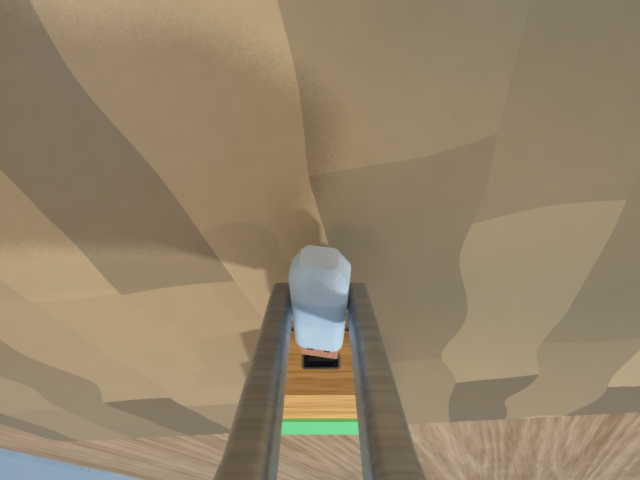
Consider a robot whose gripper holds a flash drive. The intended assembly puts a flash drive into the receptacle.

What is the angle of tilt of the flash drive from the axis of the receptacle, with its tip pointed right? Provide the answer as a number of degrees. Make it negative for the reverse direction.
0.0
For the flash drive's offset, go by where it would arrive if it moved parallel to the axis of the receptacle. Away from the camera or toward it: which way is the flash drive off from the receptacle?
toward
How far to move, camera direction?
3 mm away from the camera.
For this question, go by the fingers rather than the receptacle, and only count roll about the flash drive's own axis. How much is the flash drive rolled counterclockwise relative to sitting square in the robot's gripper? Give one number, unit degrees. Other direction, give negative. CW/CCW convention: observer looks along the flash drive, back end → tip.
-8.7
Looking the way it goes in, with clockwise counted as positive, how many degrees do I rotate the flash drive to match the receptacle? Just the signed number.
-8.7
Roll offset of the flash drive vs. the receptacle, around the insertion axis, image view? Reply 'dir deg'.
cw 8.7
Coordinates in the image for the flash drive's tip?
(319, 350)
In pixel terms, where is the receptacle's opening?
(321, 360)
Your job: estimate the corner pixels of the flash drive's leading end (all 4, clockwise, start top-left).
(303, 341), (338, 346), (337, 359), (300, 354)
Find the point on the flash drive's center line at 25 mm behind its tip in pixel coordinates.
(319, 314)
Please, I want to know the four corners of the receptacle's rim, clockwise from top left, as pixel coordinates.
(304, 354), (338, 354), (338, 367), (303, 367)
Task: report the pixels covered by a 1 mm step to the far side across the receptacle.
2.6
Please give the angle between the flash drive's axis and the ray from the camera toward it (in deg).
22.8
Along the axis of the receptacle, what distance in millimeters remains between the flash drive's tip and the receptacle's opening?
18 mm
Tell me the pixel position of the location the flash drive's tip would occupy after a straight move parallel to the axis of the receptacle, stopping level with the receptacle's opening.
(319, 369)
